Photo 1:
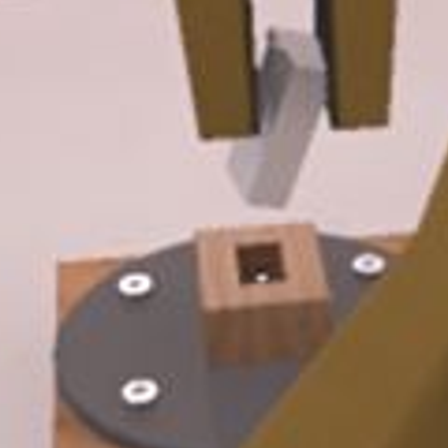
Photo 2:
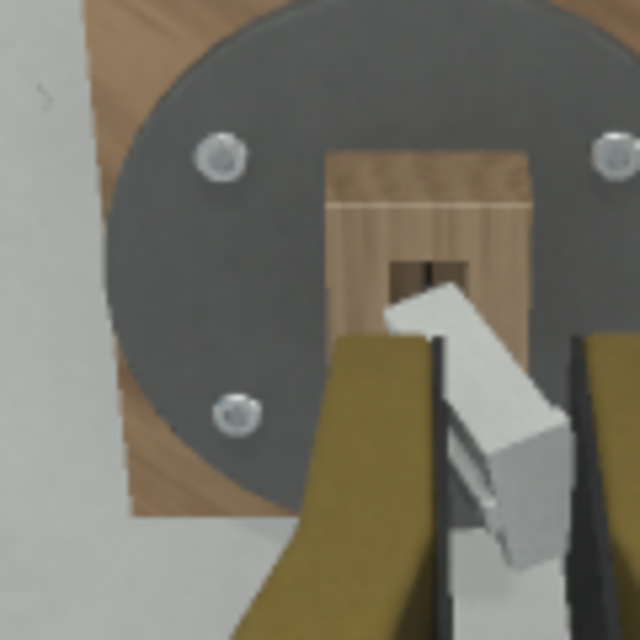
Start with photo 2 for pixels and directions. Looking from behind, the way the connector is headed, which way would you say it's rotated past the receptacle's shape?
Counterclockwise.
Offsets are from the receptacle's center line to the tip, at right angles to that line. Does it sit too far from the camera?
No.
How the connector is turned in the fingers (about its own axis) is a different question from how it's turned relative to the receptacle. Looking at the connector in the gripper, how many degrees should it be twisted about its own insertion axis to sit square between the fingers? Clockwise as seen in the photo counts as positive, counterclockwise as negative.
13°
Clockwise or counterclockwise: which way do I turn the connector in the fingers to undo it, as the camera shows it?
clockwise
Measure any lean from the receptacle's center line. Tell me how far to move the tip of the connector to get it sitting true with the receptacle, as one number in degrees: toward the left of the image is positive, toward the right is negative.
-20°
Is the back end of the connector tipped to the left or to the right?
right
